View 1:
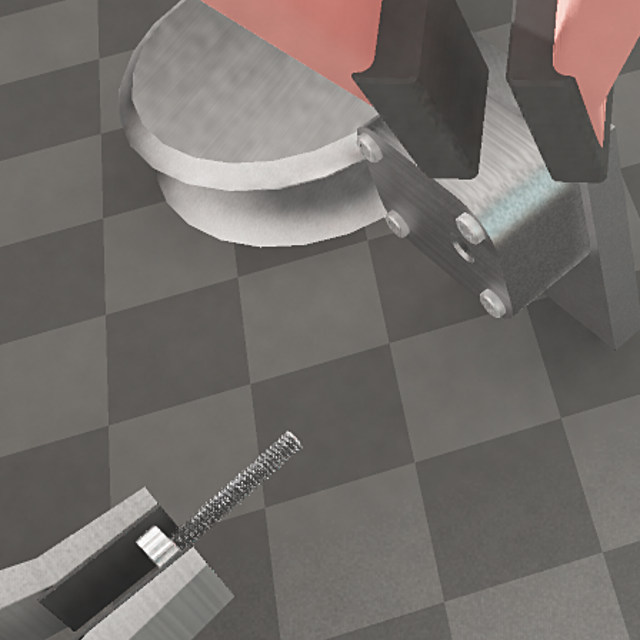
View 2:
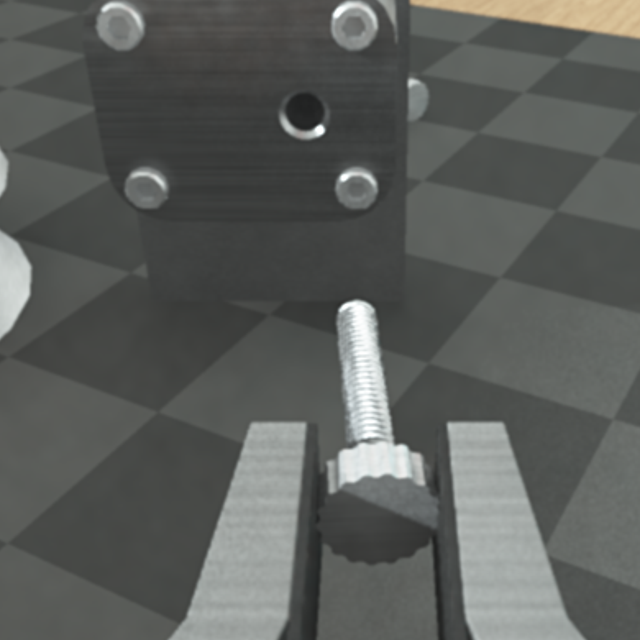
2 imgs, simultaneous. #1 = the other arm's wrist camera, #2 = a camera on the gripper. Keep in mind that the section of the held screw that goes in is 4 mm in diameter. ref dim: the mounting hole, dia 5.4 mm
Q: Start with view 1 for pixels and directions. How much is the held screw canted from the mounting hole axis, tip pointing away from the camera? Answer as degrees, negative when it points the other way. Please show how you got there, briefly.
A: If it were straight, the held screw would be seen about 84° from end-on
It's seen about 81° from end-on
Its back end leans 84 - 81 = 3° toward the camera, so its tip points away from the camera
Answer: 3
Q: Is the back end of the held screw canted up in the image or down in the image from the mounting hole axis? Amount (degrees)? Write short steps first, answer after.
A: Tip at [295, 439]
20 mm back along its center line: [201, 522]
If it were straight, that would be at [196, 517]
The difference has a component of 6.5 px down in the image
At about 6.1 px/mm, that's 6.5 / 6.1 = 1.1 mm
Its back end leans asin(1.1 / 20) = 3° that way, so its tip points up in the image
Answer: 3 deg down
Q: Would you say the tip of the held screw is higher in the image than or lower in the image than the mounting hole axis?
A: lower
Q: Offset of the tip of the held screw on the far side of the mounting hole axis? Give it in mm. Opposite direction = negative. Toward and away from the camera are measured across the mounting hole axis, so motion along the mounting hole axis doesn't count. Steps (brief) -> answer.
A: View 1: tip at [295, 439], mounting hole at [461, 247]
View 2: tip at [356, 317], mounting hole at [304, 114]
Let g be the gap along the axis, d the offset away from view 1's camera, and s the offset downward in view 1
s ≈ 8.3 mm
In view 1 it looks 42.3 mm out along the axis: 0.96 g + 0.29 d - 0.01 s = 42.3
In view 2 it looks 18.2 mm out along the axis: 0.37 g + 0.85 d + 0.39 s = 18.2
Solving: g = 44.7 mm, d = -1.9 mm
Answer: -1.9
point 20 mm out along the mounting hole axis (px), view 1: [377, 313]
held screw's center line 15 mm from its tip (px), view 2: [366, 407]
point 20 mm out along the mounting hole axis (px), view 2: [294, 177]
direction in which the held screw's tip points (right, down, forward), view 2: [-0.08, -0.59, 0.80]
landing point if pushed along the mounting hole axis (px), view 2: [362, 139]
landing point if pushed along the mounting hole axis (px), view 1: [492, 281]
